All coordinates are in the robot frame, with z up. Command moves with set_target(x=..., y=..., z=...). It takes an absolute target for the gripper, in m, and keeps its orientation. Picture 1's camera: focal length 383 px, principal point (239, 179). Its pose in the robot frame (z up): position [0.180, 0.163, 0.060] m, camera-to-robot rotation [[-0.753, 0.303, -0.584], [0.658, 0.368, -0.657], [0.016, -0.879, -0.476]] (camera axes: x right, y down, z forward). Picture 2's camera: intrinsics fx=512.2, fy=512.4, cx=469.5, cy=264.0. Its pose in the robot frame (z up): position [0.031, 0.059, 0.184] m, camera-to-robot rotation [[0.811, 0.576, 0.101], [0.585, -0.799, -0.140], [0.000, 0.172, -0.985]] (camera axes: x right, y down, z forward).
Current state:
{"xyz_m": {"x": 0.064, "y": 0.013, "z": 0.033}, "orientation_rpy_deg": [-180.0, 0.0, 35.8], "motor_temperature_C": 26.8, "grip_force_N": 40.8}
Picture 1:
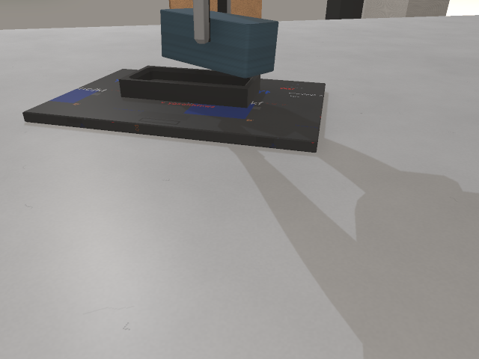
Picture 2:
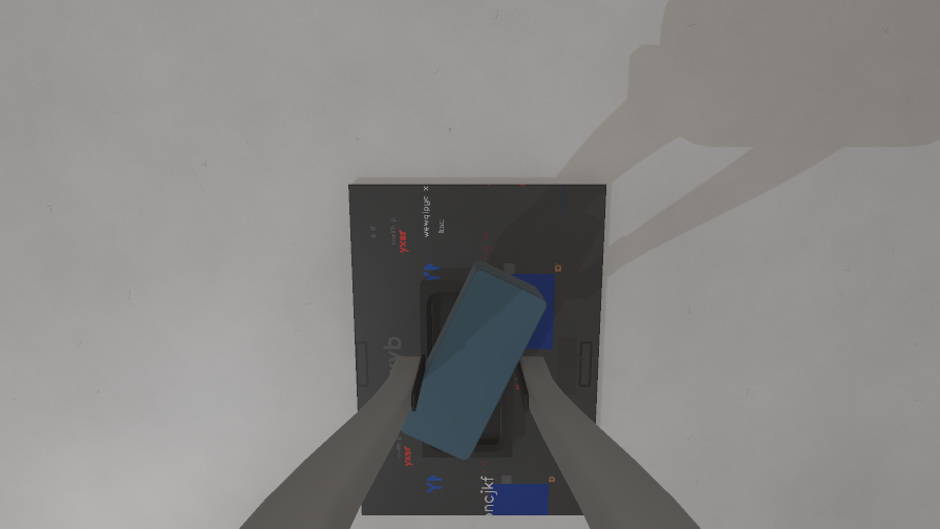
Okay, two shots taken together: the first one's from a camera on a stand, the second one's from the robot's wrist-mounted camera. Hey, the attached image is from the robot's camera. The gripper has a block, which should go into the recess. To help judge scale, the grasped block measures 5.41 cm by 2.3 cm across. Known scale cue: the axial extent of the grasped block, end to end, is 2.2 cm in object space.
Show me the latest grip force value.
40.8 N
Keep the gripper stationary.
set_target(x=0.064, y=0.013, z=0.033)
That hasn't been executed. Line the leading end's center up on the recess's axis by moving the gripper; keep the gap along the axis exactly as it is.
set_target(x=0.070, y=0.002, z=0.033)
